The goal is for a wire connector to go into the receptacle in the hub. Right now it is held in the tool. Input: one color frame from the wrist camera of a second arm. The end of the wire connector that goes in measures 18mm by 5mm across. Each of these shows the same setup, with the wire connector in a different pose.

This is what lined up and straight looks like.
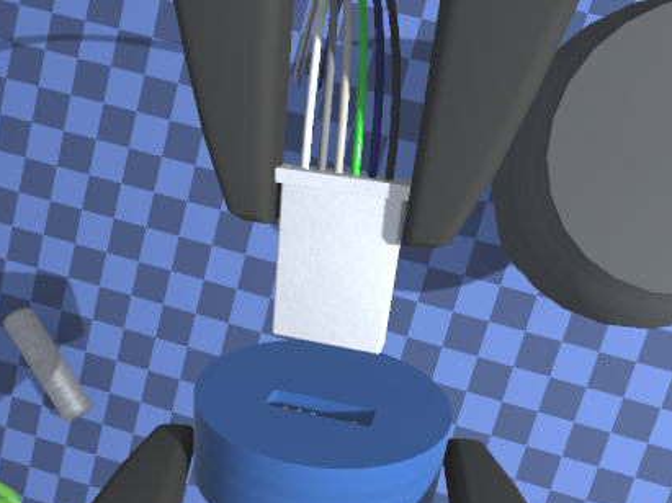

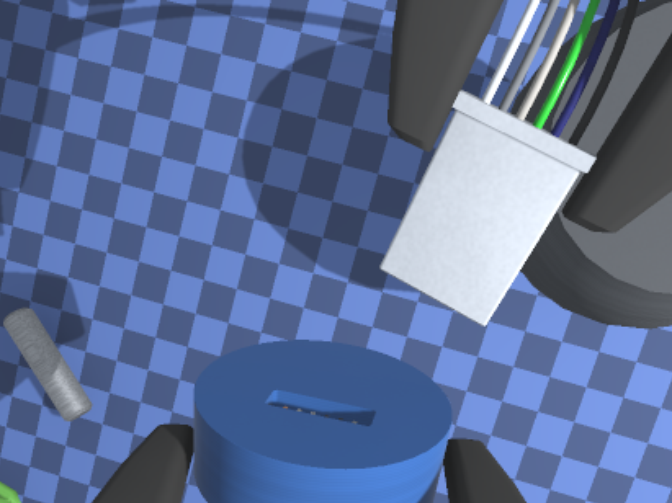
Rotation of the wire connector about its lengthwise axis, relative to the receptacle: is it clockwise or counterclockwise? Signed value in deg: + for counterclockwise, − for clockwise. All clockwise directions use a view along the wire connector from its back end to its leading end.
-8.6
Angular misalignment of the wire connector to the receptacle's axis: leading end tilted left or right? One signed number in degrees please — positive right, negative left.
-17.0
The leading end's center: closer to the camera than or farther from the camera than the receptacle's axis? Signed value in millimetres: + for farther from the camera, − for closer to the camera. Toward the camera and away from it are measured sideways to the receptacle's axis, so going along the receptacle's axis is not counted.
-1.5

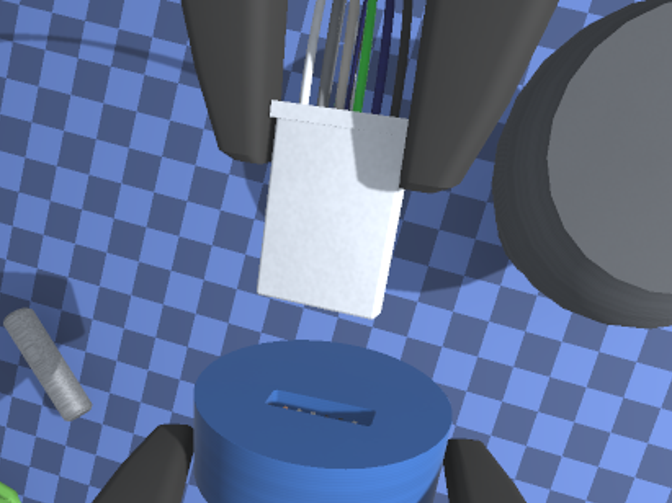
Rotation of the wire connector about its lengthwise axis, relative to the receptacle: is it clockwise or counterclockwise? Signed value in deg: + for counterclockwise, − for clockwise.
-3.9
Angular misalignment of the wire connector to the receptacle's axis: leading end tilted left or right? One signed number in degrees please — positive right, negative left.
-3.0
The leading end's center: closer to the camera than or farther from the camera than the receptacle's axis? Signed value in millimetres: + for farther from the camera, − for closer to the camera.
-7.6

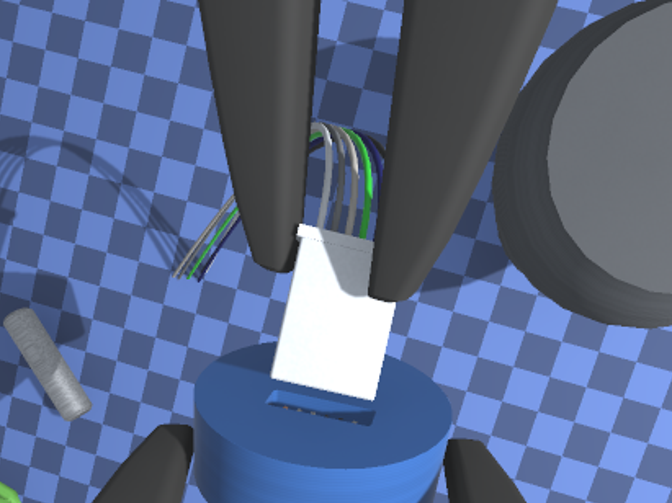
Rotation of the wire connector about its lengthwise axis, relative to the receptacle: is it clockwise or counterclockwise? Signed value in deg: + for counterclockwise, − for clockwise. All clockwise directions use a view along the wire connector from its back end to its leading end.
15.4
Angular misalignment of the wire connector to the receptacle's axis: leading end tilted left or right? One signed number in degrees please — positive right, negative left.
-6.4
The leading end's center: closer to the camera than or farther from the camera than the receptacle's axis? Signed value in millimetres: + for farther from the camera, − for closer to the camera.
0.1

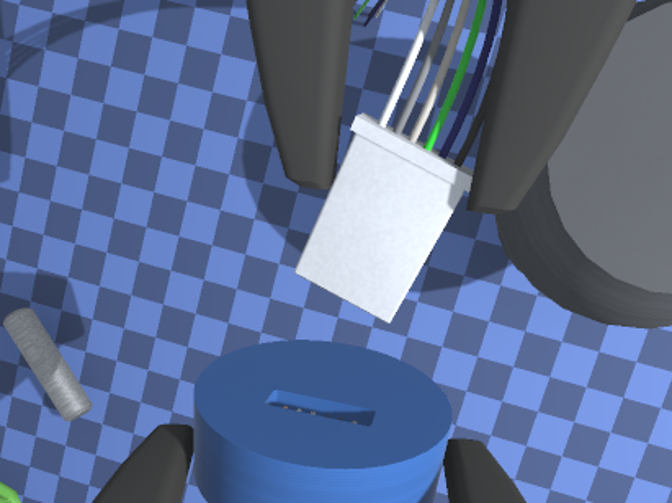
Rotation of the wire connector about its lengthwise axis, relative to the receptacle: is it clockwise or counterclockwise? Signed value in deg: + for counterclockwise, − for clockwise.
-0.5
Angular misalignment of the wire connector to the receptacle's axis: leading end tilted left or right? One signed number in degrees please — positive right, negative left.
-18.5
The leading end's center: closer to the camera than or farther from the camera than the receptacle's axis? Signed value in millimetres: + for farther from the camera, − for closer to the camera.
6.1
